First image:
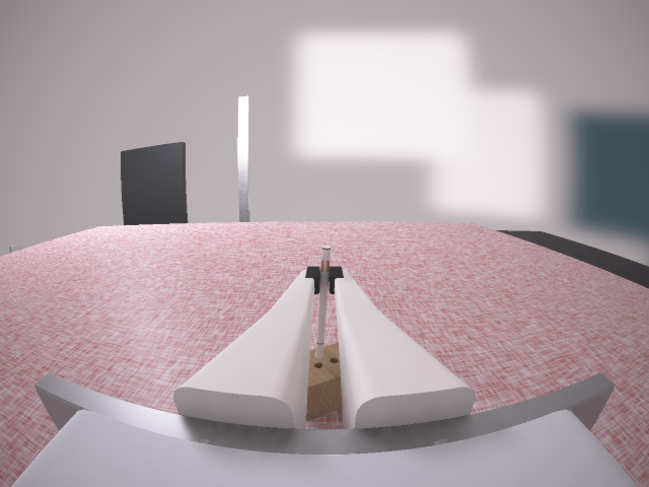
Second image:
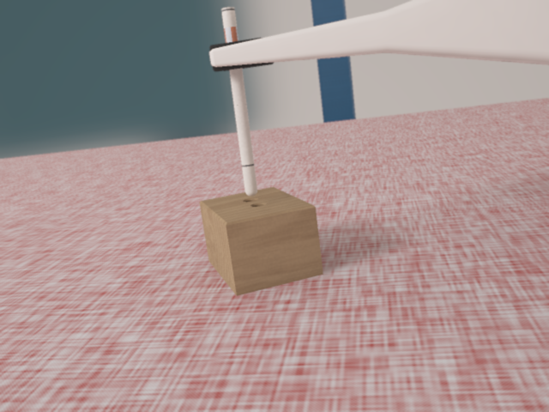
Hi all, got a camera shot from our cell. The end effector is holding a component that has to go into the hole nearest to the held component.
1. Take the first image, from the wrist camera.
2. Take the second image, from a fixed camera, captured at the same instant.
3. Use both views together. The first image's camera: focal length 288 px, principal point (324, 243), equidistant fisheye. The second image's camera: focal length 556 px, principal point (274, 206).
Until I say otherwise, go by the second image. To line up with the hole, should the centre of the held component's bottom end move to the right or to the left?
Right

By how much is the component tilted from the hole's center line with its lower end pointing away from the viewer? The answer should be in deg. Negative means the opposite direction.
-3.5

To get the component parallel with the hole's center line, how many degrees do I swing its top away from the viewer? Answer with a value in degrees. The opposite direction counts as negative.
-3.5
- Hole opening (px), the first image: (318, 365)
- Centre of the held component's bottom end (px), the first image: (319, 358)
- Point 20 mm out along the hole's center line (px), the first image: (318, 335)
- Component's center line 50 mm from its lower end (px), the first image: (324, 275)
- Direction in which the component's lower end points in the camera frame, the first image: [-0.06, 0.98, 0.21]
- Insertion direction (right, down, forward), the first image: [0.00, 0.98, 0.21]
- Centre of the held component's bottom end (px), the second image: (252, 196)
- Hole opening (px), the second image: (258, 204)
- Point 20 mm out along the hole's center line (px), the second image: (250, 149)
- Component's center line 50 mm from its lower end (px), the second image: (233, 53)
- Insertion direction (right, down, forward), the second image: [0.13, 0.96, 0.23]
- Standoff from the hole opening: 0.3 cm
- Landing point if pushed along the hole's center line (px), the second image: (253, 205)
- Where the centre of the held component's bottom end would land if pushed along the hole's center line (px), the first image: (319, 363)
